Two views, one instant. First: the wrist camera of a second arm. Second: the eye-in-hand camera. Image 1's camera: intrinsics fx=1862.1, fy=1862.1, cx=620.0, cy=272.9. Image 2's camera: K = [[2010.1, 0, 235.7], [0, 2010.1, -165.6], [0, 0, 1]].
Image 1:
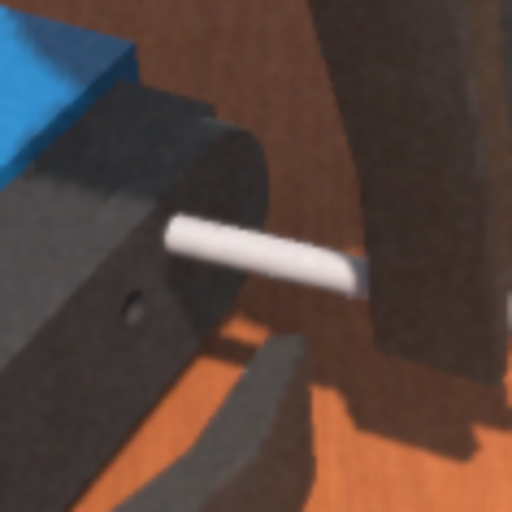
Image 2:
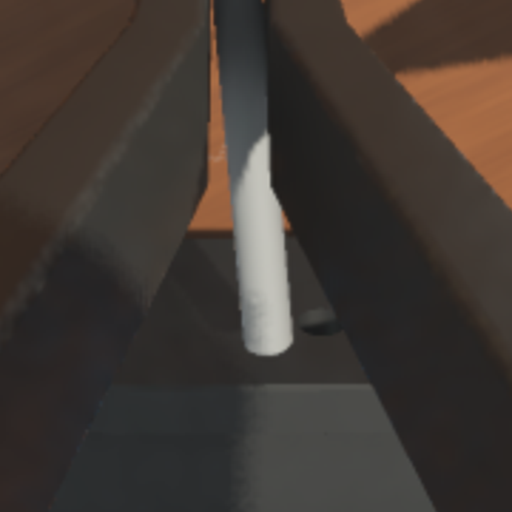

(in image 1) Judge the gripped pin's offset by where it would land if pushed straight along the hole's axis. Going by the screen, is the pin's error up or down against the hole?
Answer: The error is up on the screen.
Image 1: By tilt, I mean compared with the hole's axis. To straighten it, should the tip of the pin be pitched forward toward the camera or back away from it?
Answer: The tip should be pitched back away from the camera.
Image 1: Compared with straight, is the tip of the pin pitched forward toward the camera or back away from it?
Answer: The tip is pitched forward toward the camera.
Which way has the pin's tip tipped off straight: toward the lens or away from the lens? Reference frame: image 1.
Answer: Toward the lens, by 3°.
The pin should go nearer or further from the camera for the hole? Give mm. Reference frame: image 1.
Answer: Further, 2 mm.
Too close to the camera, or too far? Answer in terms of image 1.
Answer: Too close.
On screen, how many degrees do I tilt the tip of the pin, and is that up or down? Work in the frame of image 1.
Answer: 3°, up
